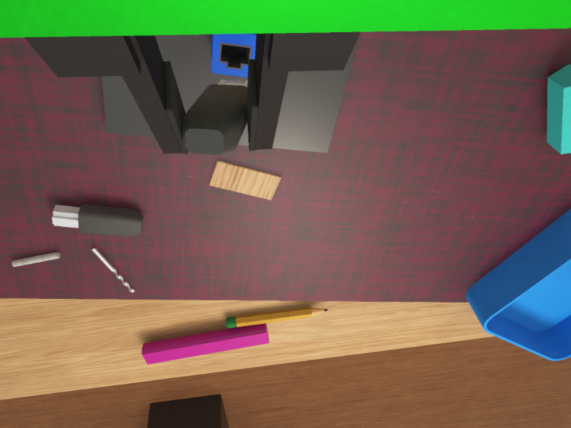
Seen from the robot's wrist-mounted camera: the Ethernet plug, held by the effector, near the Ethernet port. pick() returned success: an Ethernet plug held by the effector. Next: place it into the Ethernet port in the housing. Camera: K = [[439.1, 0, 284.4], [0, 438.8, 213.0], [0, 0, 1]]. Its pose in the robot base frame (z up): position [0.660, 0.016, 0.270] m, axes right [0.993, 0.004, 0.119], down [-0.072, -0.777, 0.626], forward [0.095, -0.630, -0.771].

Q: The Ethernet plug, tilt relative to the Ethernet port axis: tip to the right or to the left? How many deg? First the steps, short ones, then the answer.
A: Tip at [236, 88]
50 mm back along its center line: [206, 138]
If it were straight, that would be at [241, 154]
The difference has a component of 33.4 px to the left
At about 3.34 px/mm, that's 33.4 / 3.34 = 10.0 mm
Its back end leans asin(10.0 / 50) = 12° that way, so its tip points to the right
Answer: right, 12 degrees

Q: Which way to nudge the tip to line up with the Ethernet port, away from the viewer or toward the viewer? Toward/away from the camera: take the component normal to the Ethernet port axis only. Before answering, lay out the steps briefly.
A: Tip at [236, 88], Ethernet port at [235, 54]
Gap along the axis ≈ 29.1 mm
Pushed straight in, it lands at [234, 61]
Its miss has a component of 7.4 px away from the viewer
Scale that way ≈ 2.26 px/mm
Offset = 7.4 / 2.26 = 3.3 mm
Answer: toward

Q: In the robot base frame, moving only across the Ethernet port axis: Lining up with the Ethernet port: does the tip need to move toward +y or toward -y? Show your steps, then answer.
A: Move to the right ≈ 0.8 mm, along [1.00, 0.02, 0.00]
Move away from the viewer ≈ -3.3 mm, along [0.02, -1.00, 0.00]
y: 0.8 × 0.02 + -3.3 × -1.0 = 3.3 mm
Answer: +y

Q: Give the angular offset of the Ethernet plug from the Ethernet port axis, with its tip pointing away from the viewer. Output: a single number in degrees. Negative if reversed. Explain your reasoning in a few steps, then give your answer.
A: Tip at [236, 88]
50 mm back along its center line: [206, 138]
If it were straight, that would be at [241, 154]
The difference has a component of 16.9 px toward the viewer
At about 2.9 px/mm, that's 16.9 / 2.9 = 5.8 mm
Its back end leans asin(5.8 / 50) = 7° that way, so its tip points away from the viewer
Answer: 7

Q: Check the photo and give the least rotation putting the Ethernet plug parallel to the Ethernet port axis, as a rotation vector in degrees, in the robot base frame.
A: [6, 12, 0]

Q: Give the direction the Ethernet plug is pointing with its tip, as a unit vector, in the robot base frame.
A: [0.20, -0.11, -0.97]

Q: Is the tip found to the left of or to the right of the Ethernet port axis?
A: left

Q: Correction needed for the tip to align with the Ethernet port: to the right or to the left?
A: right

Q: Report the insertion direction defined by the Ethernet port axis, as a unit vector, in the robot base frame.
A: [0.00, 0.00, -1.00]

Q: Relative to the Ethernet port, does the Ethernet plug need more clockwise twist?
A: Yes.

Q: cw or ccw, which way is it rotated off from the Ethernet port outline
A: ccw
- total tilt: 13 degrees
